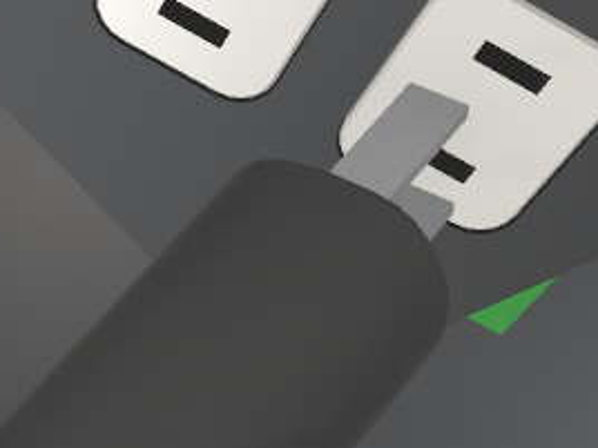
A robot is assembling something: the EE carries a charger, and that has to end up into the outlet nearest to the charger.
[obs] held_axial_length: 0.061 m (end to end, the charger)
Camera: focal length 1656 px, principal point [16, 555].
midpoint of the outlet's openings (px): [474, 114]
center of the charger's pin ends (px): [434, 147]
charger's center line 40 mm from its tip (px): [199, 417]
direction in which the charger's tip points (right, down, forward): [0.62, -0.69, 0.37]
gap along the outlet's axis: 2.9 mm
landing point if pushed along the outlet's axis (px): [439, 130]

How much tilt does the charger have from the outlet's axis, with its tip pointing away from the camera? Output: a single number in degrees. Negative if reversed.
-8.9

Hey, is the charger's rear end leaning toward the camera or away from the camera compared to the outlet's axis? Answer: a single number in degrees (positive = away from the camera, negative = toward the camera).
8.9

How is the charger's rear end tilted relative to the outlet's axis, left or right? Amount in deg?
left, 18.9°

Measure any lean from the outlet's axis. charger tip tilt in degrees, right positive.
18.9

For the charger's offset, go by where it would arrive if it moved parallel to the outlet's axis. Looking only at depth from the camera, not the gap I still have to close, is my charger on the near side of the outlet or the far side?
It's on the far side.

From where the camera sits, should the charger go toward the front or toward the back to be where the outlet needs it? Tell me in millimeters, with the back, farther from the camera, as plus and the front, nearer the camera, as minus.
-2.6 mm

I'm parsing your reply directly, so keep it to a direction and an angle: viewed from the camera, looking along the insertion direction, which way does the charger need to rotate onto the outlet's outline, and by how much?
clockwise 24.0°

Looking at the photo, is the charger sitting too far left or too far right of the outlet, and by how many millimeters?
Too far left, 2.8 mm

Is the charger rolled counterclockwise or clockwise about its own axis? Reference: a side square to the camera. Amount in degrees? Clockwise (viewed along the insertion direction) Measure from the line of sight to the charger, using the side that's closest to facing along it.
counterclockwise, 24.6°
